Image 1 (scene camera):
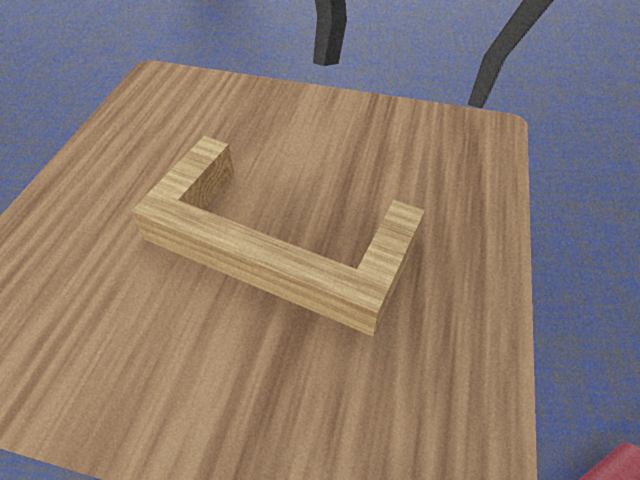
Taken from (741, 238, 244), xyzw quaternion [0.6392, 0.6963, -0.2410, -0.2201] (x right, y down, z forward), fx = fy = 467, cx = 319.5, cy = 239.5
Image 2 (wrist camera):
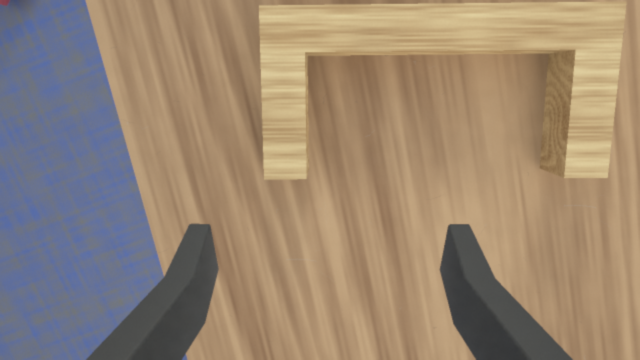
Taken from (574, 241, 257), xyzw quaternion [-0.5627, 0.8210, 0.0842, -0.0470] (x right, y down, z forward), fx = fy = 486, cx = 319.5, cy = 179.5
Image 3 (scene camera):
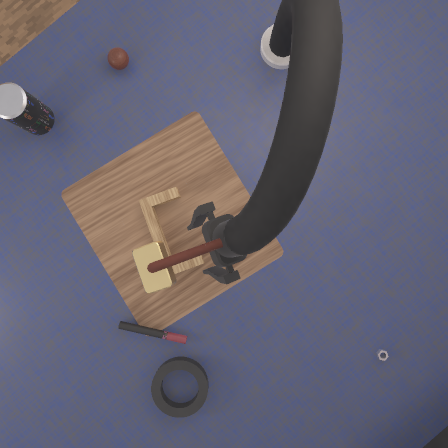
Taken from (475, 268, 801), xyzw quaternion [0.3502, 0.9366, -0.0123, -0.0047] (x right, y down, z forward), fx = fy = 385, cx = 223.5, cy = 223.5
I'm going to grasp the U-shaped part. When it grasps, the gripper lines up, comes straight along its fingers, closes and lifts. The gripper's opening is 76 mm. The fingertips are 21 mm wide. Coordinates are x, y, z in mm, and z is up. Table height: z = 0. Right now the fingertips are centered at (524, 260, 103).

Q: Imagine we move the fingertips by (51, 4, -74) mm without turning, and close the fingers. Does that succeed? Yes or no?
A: Yes
